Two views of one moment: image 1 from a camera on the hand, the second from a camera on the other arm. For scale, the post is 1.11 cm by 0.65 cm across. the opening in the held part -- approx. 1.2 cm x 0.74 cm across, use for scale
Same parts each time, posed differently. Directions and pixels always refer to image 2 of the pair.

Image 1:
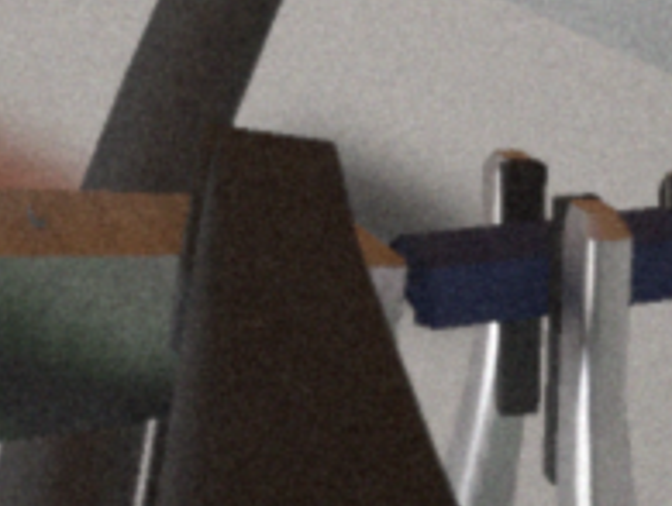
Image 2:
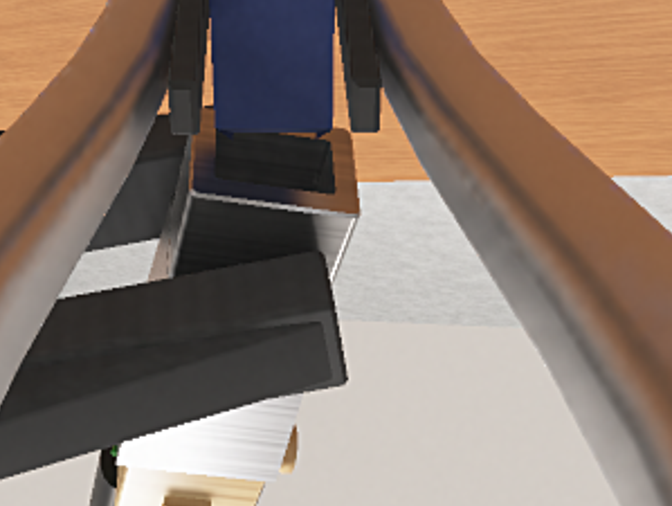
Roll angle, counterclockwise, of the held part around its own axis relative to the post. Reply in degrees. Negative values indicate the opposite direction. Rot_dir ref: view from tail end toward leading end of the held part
-3
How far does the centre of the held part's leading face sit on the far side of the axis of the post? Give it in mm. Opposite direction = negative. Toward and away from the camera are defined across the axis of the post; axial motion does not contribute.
-0.1
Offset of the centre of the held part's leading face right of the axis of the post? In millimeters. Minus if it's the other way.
0.0
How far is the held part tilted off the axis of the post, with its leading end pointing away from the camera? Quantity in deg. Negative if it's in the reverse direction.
-10

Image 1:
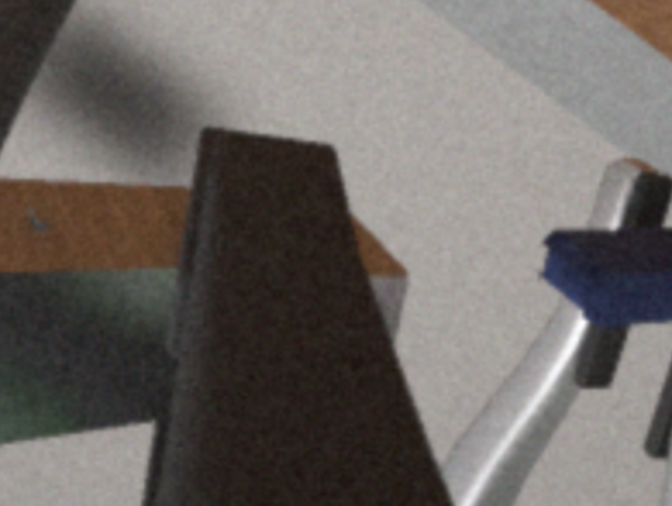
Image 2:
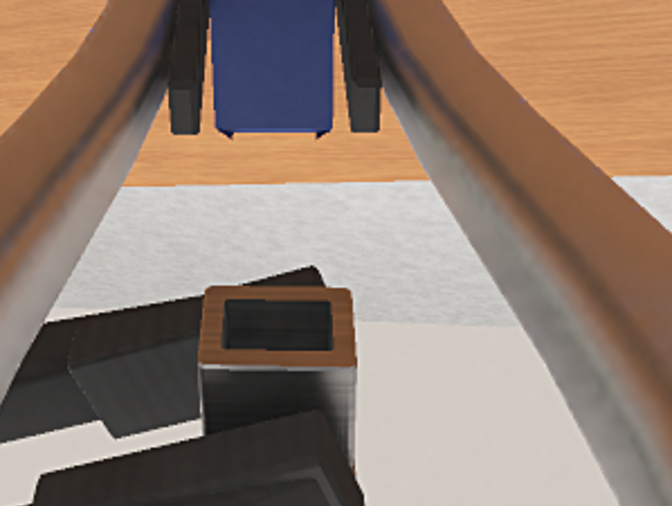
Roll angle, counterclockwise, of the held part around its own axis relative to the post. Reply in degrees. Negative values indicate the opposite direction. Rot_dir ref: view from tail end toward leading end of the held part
0
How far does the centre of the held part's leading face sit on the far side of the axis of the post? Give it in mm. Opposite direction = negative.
0.1
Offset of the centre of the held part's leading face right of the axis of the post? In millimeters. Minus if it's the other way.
-0.1
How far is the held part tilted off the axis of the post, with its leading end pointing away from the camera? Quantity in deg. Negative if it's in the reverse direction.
0

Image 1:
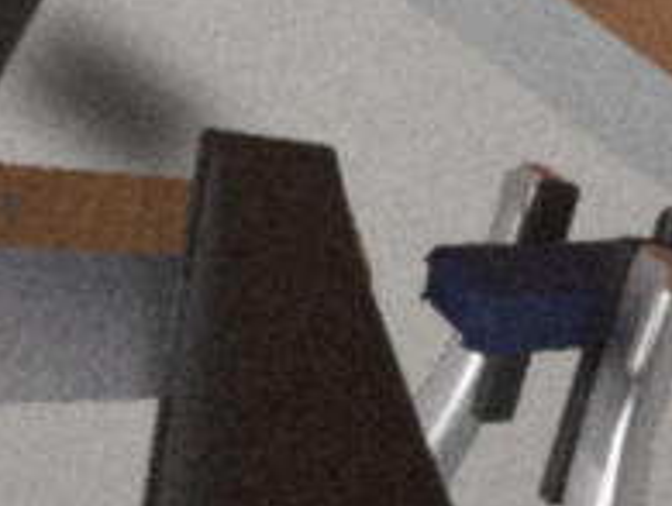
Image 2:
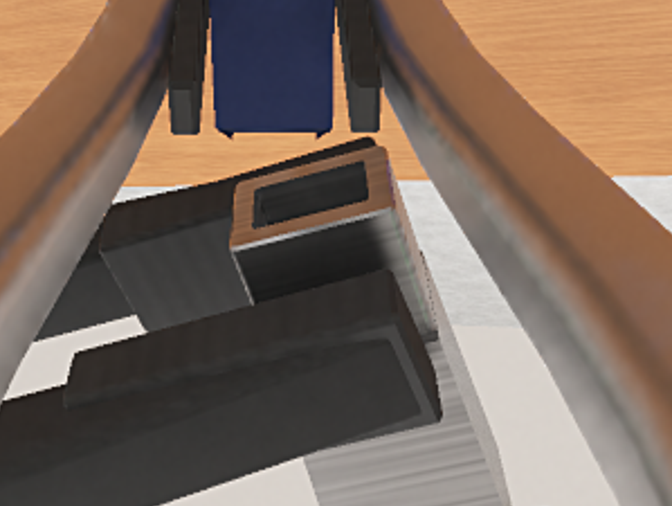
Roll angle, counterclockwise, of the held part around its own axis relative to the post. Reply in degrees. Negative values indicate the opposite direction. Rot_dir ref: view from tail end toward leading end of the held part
-1
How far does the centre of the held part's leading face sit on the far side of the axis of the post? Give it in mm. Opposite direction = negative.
-0.1
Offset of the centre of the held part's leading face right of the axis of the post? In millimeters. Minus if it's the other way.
3.4
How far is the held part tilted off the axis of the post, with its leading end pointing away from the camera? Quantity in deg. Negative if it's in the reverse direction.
5

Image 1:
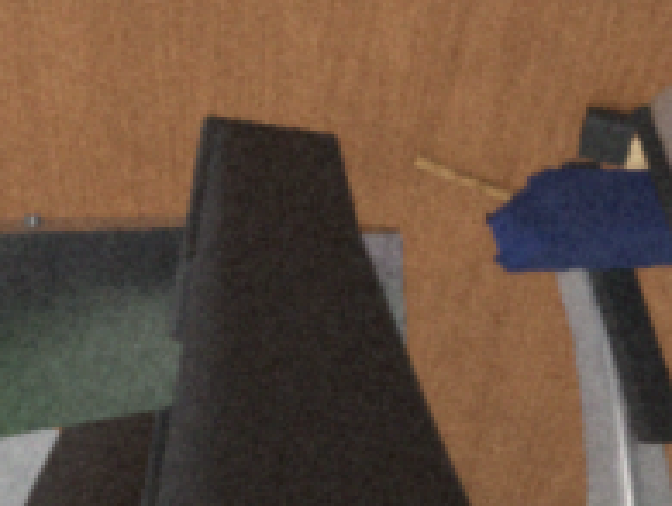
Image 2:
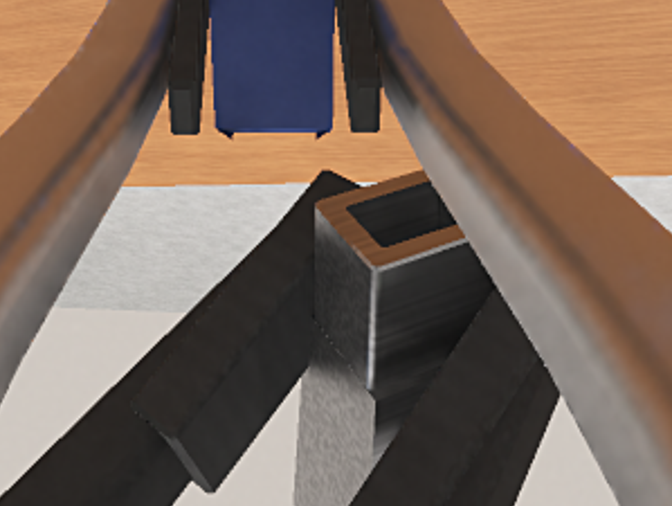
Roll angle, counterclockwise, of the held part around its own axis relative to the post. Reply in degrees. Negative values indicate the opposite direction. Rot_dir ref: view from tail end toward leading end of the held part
-27
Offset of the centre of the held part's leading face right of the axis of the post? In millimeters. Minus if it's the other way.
13.9
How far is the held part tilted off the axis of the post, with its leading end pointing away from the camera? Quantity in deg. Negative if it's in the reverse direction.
3
